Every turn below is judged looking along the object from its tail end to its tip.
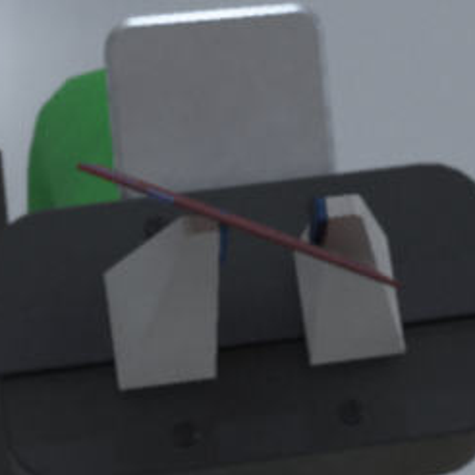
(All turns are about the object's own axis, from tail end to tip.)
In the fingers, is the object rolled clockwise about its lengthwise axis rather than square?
no
